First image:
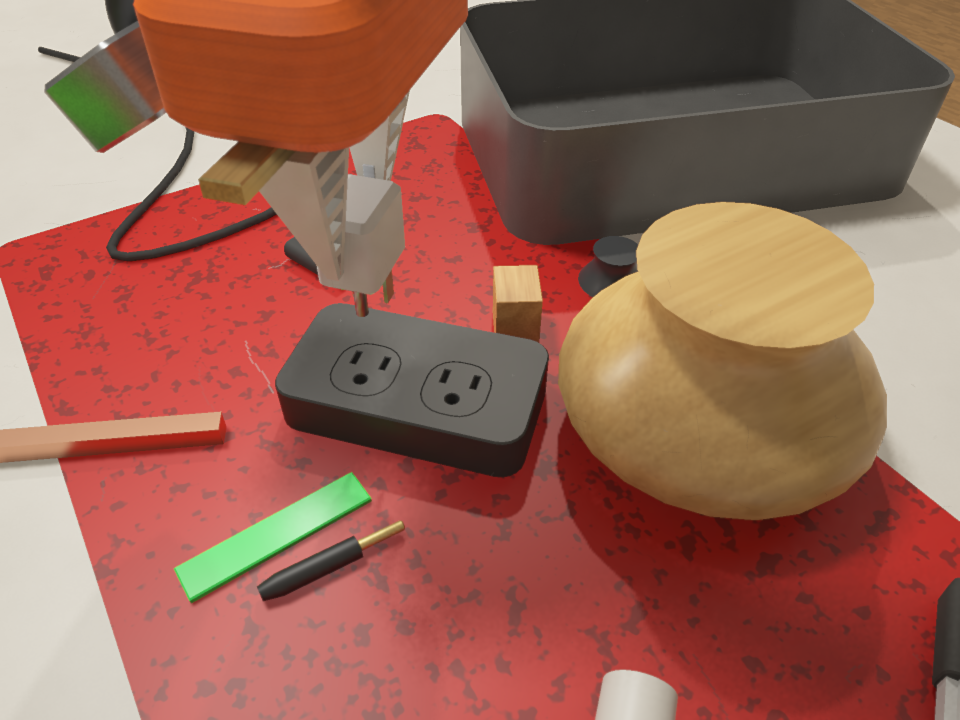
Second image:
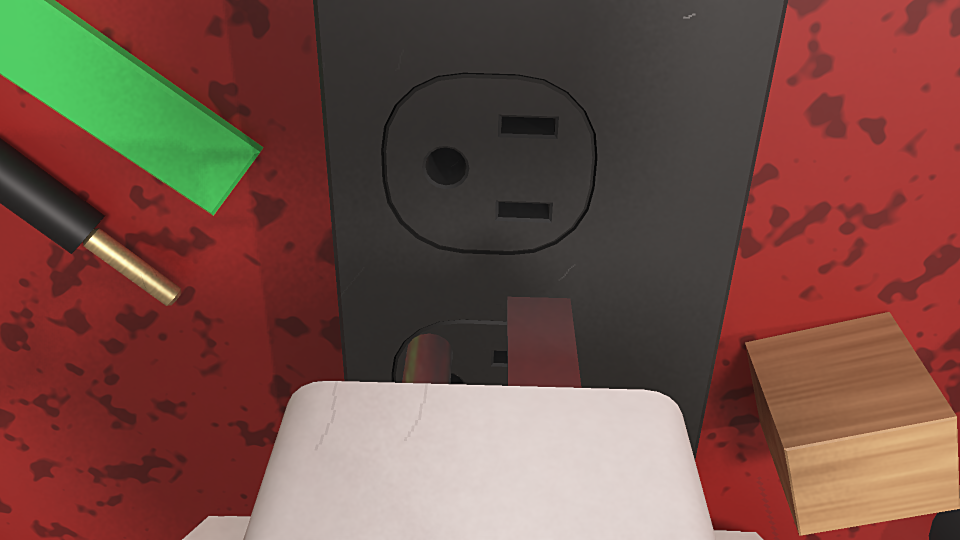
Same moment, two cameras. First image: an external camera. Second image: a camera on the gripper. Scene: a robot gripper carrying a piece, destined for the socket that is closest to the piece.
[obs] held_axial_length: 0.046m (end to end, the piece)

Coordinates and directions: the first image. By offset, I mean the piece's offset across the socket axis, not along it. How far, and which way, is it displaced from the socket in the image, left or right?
4.6 mm right
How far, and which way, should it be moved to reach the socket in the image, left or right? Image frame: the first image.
4.6 mm left
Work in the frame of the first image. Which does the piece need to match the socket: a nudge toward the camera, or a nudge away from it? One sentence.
It needs a nudge away from the camera.
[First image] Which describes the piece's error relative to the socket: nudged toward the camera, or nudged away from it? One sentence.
It's nudged toward the camera.
